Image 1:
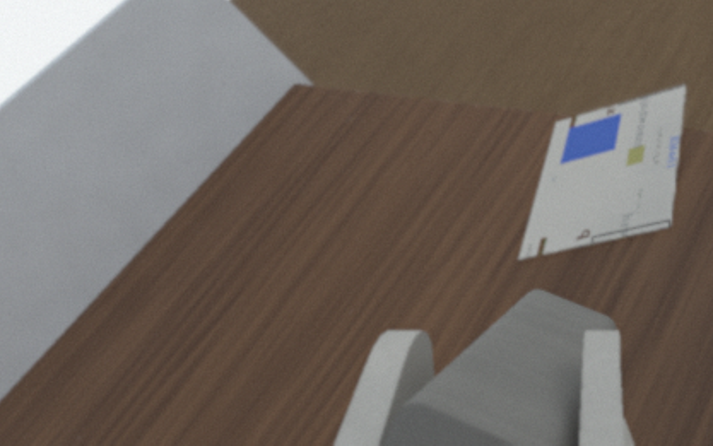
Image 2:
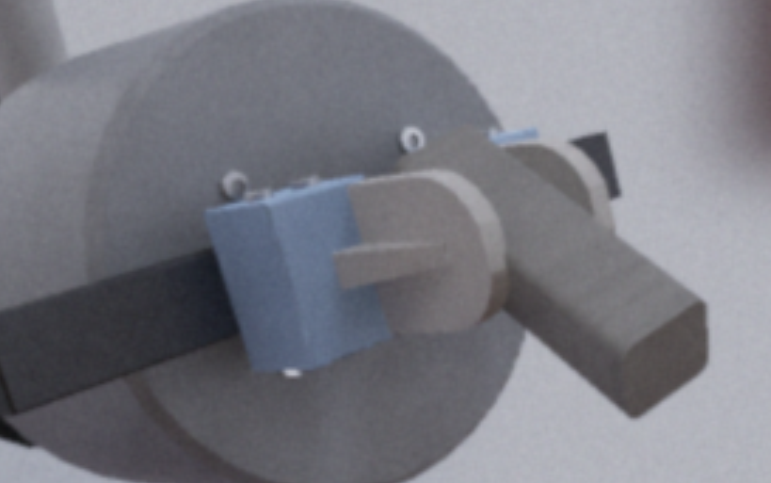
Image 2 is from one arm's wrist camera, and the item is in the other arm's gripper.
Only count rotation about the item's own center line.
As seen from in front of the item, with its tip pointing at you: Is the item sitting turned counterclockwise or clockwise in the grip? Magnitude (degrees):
19° counterclockwise
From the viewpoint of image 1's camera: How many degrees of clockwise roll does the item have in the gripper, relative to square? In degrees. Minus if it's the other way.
19
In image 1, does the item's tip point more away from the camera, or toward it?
Away
